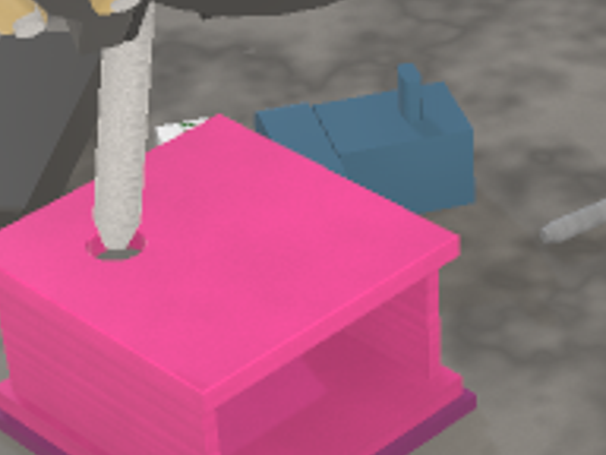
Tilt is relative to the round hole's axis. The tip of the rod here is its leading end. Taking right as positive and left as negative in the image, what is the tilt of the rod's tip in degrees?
-11°

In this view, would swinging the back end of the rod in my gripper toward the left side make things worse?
No

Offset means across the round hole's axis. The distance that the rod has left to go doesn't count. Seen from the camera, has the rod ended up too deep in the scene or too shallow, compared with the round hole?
Too shallow

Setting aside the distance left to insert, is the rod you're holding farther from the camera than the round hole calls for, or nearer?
Nearer

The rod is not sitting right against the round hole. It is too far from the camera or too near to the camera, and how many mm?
Too near to the camera, by 20 mm.

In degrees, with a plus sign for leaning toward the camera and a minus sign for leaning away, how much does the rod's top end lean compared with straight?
-14°

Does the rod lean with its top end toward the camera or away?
away
